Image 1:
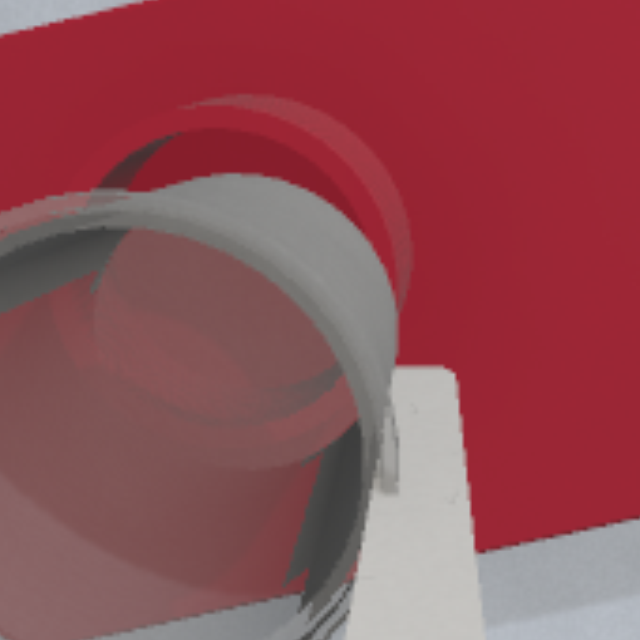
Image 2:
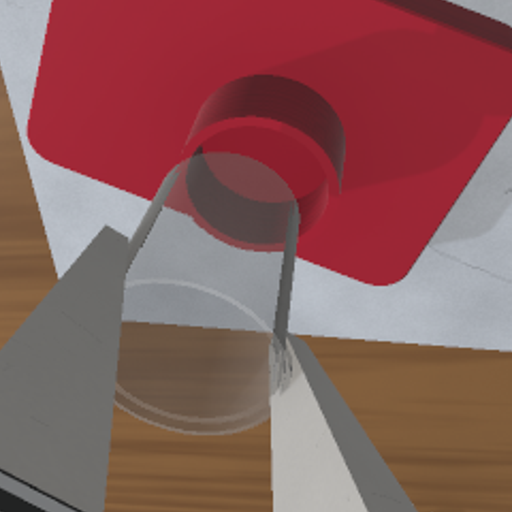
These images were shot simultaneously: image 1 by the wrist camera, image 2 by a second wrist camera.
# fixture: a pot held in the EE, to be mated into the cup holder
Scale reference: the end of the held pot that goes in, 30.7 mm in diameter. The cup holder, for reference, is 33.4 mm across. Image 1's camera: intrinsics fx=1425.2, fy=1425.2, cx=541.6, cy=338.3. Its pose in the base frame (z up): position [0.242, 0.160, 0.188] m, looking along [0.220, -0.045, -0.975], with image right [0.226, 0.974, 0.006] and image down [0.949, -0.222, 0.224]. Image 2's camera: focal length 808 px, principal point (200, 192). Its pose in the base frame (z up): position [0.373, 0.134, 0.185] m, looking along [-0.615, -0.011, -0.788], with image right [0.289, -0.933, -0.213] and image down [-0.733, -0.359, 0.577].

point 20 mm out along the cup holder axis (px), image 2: (241, 242)
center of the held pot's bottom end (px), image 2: (227, 212)
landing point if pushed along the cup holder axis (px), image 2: (240, 171)

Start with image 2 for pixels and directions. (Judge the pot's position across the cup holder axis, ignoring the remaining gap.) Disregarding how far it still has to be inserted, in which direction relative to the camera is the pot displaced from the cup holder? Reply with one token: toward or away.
toward

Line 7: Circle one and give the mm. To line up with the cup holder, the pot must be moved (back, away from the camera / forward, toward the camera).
Back, away from the camera, 3 mm
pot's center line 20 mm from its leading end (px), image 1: (198, 380)
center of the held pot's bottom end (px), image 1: (243, 328)
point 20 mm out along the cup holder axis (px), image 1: (177, 320)
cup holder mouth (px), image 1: (222, 281)
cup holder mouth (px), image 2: (256, 188)
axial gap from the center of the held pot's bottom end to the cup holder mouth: 16 mm
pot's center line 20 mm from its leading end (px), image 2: (208, 273)
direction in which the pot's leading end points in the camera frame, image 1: [-0.01, -0.23, 0.97]
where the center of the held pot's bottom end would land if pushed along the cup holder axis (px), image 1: (271, 297)

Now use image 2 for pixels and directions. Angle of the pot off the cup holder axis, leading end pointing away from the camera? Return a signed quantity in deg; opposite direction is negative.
0
